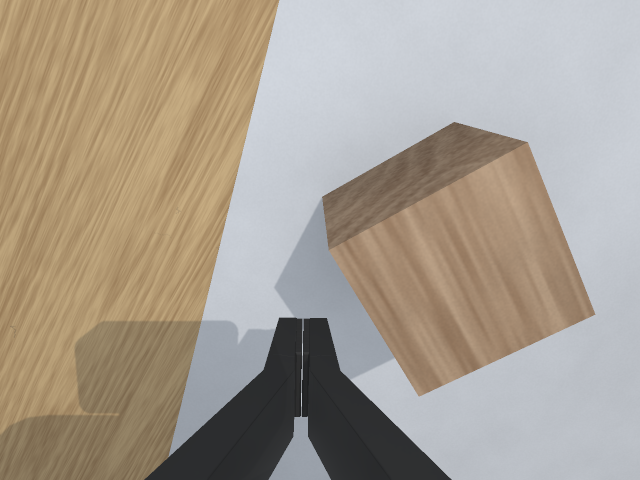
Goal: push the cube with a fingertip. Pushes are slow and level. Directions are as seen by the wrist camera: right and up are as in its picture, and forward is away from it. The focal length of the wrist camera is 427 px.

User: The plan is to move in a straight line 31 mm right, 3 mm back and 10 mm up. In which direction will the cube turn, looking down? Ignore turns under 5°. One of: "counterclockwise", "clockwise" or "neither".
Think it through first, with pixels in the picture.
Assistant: The push goes from (302, 348) to (420, 313).
In the picture, it goes mostly right.
The center of mass is at (438, 246). Projected to the push's height, it's at (457, 270).
The push's line passes below the center of mass.
Pushing right, below the center of mass, turns it counterclockwise.
Answer: counterclockwise
